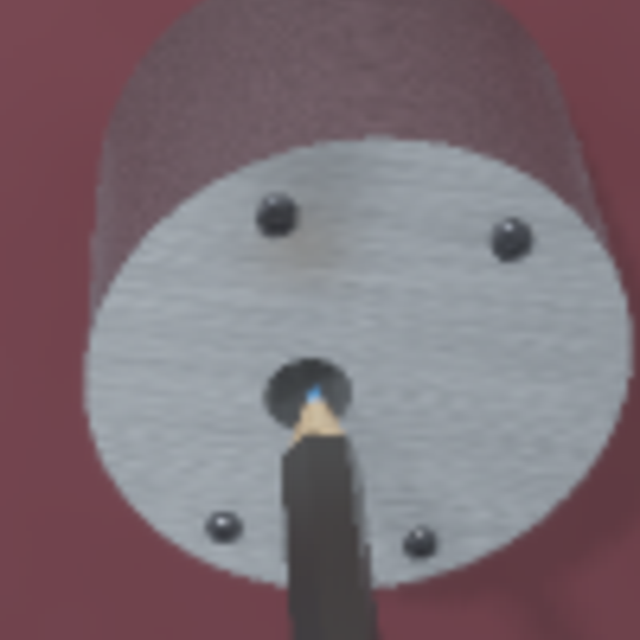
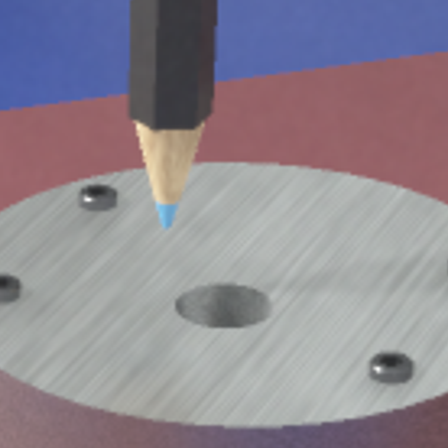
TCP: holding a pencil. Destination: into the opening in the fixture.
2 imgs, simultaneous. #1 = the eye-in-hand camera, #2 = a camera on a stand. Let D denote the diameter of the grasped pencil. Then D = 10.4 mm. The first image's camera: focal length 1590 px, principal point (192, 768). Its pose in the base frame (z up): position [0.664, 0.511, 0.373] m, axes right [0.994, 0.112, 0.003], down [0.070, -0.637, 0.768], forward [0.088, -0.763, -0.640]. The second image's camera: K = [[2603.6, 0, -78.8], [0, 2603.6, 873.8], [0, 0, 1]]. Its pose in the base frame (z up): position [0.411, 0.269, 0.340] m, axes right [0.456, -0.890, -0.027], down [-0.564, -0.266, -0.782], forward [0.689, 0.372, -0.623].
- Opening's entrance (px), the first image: (307, 396)
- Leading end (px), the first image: (314, 391)
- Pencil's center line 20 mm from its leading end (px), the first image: (323, 491)
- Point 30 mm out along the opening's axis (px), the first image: (319, 541)
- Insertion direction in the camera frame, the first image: [0.00, -0.77, 0.64]
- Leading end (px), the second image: (166, 226)
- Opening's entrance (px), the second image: (224, 305)
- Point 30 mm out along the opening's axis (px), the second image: (236, 75)
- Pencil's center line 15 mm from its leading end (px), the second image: (170, 110)
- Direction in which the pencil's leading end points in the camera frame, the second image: [0.03, 0.78, 0.62]
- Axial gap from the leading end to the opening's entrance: 9.6 mm
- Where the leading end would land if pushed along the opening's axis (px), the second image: (164, 297)
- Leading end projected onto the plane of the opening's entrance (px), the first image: (311, 348)
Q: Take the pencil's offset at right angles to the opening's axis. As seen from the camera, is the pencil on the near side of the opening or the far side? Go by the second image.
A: far
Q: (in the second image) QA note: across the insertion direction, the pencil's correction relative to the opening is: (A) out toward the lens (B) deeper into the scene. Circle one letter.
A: A
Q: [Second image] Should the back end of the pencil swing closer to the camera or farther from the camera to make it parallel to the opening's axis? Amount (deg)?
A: 0 deg
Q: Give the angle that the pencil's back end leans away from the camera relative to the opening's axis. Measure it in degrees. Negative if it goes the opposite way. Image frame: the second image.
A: 0
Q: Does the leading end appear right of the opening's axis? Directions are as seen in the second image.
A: No
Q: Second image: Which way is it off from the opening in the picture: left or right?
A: Left
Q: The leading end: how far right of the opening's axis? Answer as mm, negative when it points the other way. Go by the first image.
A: +1.0
